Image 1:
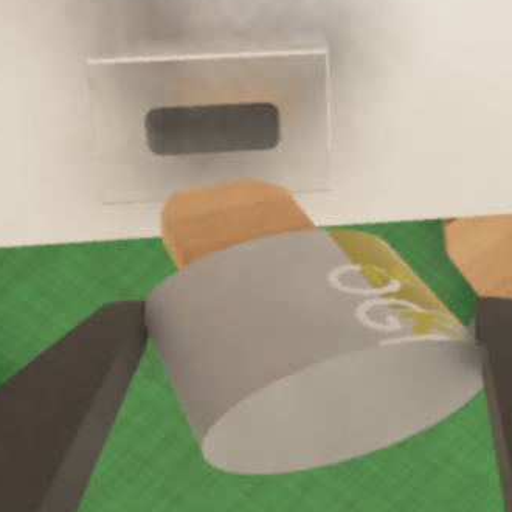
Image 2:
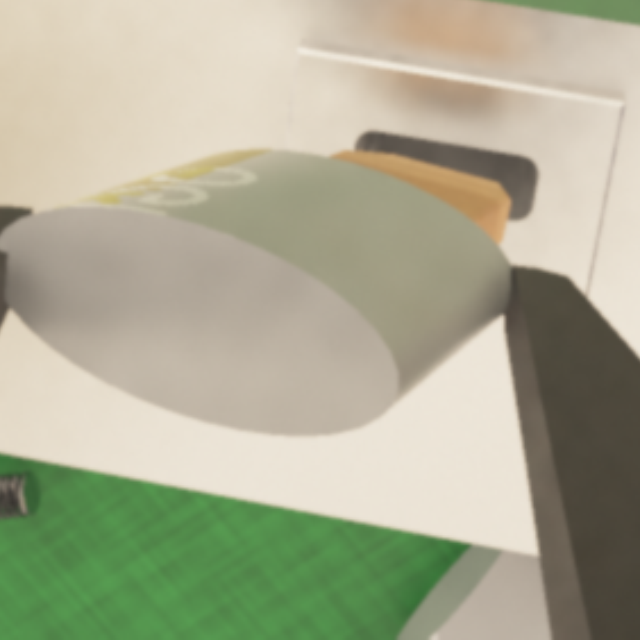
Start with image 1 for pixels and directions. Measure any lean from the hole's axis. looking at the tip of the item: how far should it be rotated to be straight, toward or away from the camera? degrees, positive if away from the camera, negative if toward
+4°
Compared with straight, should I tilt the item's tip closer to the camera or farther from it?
Farther from the camera.
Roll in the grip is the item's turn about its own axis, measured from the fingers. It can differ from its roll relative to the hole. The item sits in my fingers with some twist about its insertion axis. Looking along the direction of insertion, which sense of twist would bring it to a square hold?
Counterclockwise
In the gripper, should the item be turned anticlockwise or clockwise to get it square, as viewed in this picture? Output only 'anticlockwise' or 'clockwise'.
anticlockwise
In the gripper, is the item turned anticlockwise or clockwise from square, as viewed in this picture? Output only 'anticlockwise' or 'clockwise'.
clockwise
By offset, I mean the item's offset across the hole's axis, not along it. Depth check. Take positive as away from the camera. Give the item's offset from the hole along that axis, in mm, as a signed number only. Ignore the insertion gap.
+4.2
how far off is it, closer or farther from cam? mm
farther, 4.2 mm
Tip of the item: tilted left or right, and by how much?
Left by 18°
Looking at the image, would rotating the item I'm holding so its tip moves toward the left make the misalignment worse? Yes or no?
Yes
